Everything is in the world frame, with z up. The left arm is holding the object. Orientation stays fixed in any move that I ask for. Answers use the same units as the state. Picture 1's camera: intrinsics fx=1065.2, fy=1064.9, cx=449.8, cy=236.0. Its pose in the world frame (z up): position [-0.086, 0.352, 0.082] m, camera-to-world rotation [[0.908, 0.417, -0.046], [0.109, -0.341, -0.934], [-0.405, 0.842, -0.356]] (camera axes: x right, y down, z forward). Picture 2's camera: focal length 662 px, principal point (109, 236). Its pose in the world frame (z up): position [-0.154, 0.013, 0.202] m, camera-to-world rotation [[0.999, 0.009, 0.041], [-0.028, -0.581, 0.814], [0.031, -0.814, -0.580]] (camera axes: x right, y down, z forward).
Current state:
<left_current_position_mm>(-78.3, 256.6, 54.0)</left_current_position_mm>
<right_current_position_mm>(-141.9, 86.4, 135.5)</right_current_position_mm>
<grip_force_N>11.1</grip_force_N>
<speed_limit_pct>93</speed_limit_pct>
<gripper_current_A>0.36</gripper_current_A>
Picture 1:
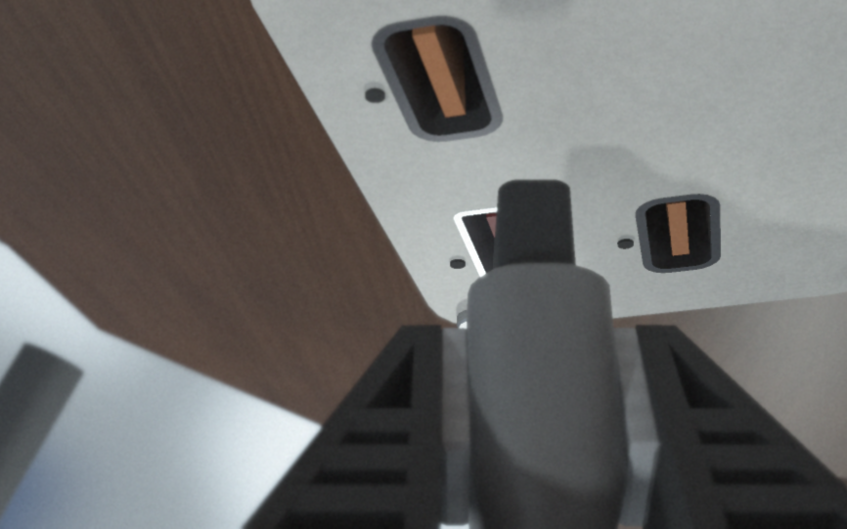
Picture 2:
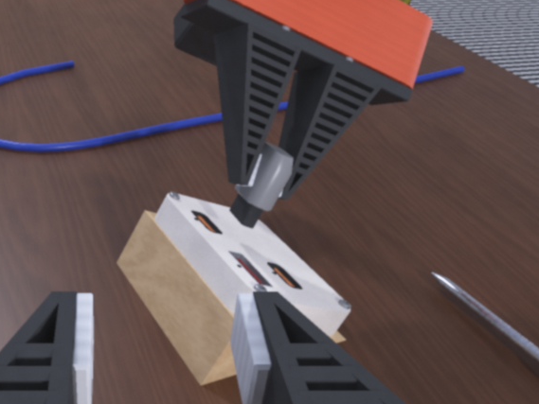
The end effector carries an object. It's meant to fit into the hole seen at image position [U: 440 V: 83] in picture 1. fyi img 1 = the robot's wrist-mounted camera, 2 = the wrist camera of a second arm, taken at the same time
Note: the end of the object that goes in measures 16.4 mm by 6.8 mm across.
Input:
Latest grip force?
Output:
11.1 N

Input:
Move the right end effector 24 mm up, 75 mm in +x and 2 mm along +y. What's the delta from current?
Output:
(75.0, 2.0, 24.0)

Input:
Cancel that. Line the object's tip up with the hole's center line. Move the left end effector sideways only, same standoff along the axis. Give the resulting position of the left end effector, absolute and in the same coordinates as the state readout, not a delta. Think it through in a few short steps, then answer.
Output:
Now at (-78.3, 256.6, 54.0)
Move by (-9.4, 8.6, 2.7)
x: -78.3 - 9.4 = -87.7
y: 256.6 + 8.6 = 265.2
z: 54.0 + 2.7 = 56.7
Answer: (-87.7, 265.2, 56.7)
